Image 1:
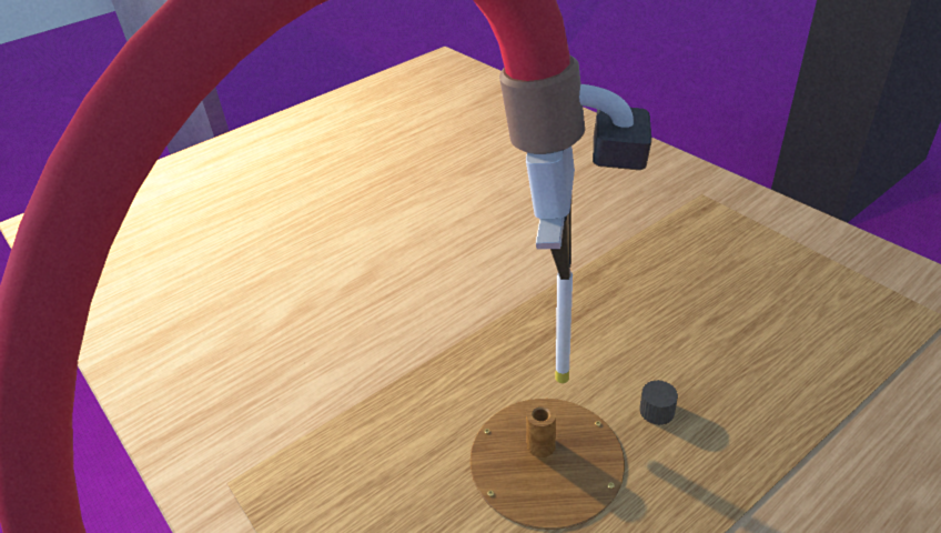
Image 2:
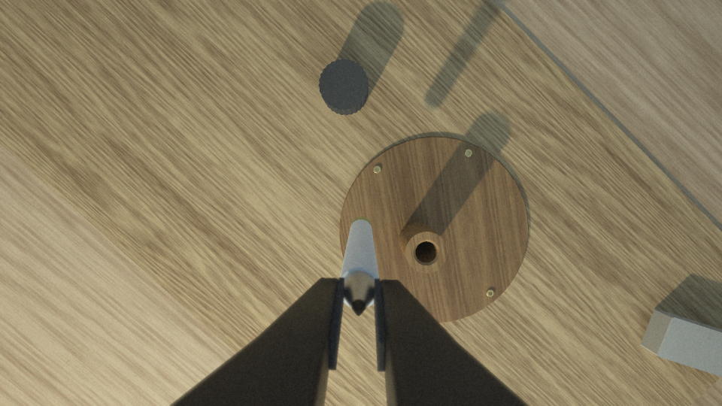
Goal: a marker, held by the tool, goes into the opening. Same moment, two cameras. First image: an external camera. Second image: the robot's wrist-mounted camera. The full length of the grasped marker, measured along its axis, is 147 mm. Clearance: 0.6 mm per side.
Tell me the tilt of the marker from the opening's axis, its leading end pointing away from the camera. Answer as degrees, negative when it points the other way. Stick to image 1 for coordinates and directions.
0
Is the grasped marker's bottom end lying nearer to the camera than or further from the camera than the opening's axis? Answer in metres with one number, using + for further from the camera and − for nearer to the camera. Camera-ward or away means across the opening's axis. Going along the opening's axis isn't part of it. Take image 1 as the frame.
0.040
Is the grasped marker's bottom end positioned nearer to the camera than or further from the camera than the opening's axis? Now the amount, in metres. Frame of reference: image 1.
further, 0.040 m
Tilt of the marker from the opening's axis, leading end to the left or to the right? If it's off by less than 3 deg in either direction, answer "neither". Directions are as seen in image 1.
neither
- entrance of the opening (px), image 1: (541, 414)
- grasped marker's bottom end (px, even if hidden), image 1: (562, 379)
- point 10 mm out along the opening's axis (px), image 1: (541, 406)
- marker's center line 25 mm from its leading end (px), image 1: (562, 360)
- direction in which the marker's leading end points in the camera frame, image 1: [0.06, 0.77, 0.64]
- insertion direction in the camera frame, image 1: [0.06, 0.77, 0.64]
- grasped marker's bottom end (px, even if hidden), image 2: (361, 226)
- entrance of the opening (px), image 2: (426, 252)
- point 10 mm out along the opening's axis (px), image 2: (429, 256)
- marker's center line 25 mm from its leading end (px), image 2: (360, 232)
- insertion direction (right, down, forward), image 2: [0.00, -0.08, 1.00]
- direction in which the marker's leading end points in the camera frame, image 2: [0.00, -0.08, 1.00]
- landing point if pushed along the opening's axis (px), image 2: (361, 226)
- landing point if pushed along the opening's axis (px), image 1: (562, 380)
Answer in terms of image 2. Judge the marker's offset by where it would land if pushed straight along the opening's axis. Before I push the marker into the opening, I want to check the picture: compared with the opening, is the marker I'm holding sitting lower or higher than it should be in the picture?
higher
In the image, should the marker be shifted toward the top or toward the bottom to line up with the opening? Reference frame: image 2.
Toward the bottom
